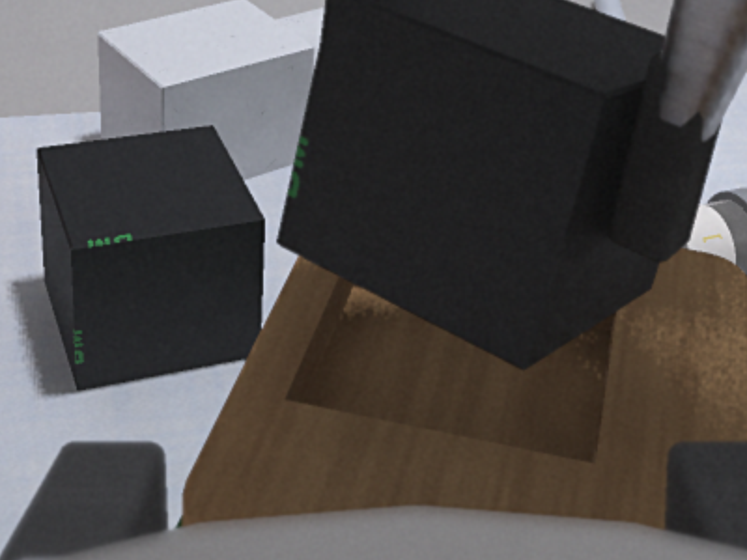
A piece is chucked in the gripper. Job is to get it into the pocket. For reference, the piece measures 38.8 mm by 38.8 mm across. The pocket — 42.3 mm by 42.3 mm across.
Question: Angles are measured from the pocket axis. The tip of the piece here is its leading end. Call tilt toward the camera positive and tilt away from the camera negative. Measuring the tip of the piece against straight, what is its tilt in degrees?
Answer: +12°
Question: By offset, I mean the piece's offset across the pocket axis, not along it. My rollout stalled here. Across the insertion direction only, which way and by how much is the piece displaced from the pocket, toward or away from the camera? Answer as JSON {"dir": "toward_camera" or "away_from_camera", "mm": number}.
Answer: {"dir": "toward_camera", "mm": 4}
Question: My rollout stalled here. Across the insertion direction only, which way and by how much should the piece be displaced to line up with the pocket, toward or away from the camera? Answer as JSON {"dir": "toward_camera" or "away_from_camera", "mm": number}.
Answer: {"dir": "away_from_camera", "mm": 4}
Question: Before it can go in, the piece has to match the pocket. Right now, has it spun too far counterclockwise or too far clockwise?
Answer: clockwise
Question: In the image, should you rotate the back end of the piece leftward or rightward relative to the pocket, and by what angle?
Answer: Leftward, 7°
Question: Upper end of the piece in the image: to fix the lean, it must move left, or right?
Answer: left
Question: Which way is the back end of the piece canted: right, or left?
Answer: It's canted right.
